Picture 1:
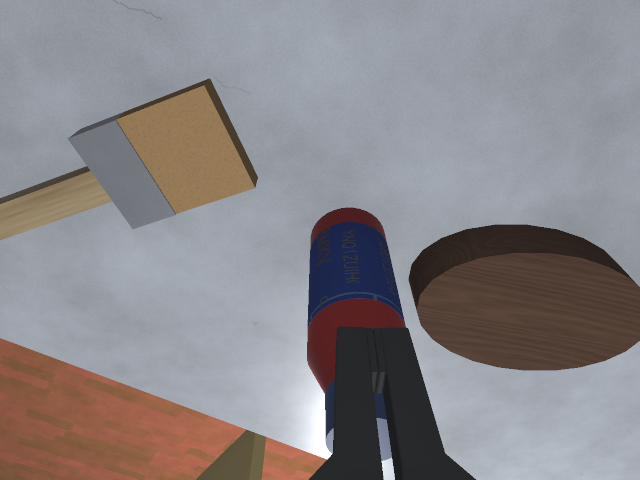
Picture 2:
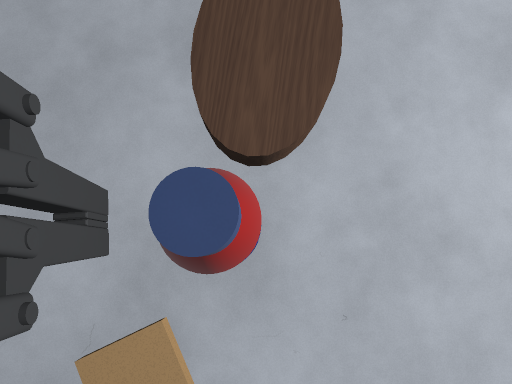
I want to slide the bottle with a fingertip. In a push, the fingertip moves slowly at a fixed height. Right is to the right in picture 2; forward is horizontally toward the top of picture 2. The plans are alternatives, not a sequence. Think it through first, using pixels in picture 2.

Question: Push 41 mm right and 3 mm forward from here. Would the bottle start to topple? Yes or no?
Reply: Center of mass: (216, 224)
Path: (93, 223) to (214, 214)
The push is 109 mm up, and the edge of the base is 21 mm past the center of mass.
Tipping takes table friction over about 0.2, and most tables have more.
Answer: Yes

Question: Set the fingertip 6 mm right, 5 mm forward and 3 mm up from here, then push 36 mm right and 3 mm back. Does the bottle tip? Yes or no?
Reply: Center of mass: (216, 224)
Path: (108, 206) to (215, 216)
The push is 112 mm up, and the edge of the base is 21 mm past the center of mass.
Tipping takes table friction over about 0.2, and most tables have more.
Answer: Yes
